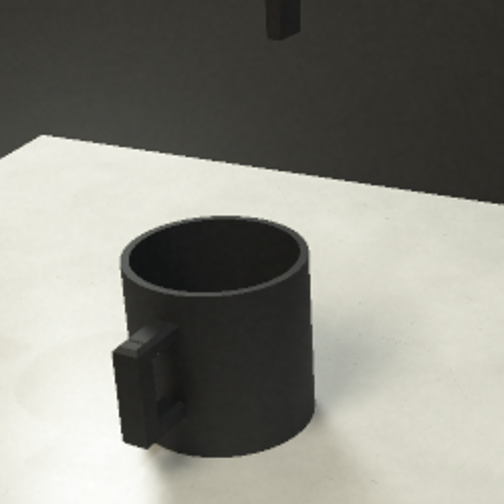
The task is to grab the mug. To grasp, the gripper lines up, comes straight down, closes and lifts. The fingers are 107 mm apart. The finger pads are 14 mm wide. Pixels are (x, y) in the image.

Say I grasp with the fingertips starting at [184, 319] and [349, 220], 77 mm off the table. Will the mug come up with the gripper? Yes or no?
No
